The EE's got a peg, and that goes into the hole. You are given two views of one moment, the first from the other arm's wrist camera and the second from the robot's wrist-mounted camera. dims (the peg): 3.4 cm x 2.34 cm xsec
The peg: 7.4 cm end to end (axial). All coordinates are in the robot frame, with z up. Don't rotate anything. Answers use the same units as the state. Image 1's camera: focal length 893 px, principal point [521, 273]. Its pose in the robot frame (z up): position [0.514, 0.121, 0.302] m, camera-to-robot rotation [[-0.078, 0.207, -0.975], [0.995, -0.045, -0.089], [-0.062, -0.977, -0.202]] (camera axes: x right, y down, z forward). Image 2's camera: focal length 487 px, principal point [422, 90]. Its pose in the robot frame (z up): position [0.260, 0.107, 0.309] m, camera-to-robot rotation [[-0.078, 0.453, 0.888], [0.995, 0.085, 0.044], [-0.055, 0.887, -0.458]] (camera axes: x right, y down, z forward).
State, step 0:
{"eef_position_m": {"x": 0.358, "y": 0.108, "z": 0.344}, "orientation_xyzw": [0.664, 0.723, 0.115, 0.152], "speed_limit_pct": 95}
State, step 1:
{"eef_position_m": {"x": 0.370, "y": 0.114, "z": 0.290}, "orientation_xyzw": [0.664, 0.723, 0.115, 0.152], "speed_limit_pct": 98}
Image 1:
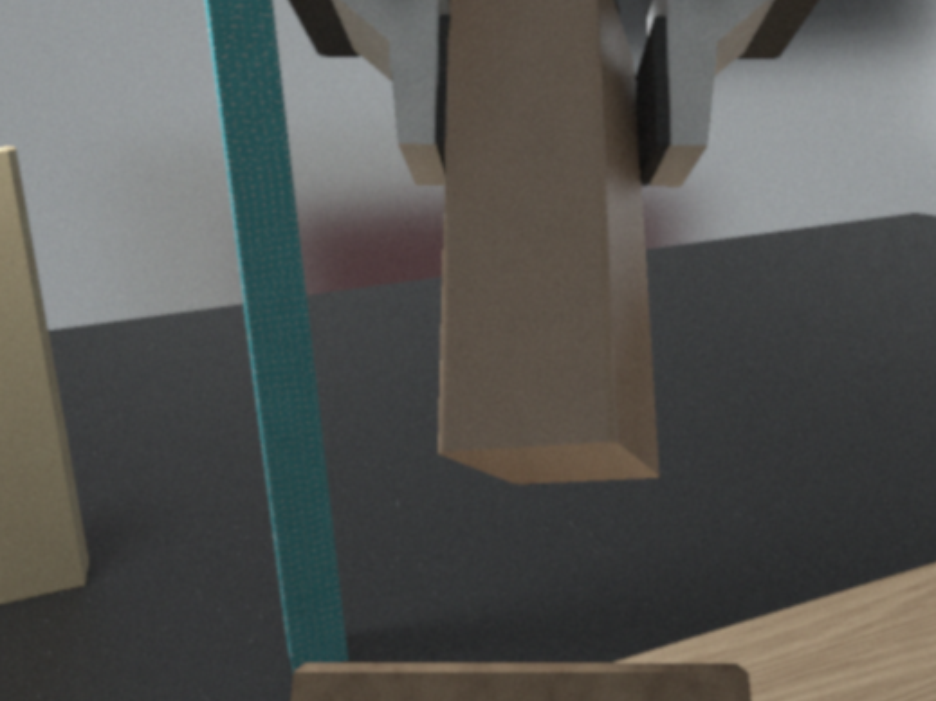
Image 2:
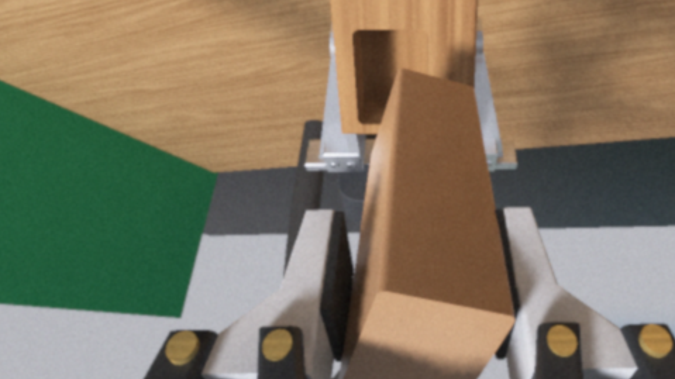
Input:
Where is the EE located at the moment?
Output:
{"x": 0.370, "y": 0.114, "z": 0.290}

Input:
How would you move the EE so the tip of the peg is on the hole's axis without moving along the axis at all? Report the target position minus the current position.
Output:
{"x": -0.002, "y": -0.011, "z": -0.002}

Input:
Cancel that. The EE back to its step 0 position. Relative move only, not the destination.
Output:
{"x": -0.012, "y": -0.006, "z": 0.054}

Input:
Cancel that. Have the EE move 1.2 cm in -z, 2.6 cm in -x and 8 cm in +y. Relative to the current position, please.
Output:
{"x": -0.026, "y": 0.080, "z": -0.012}
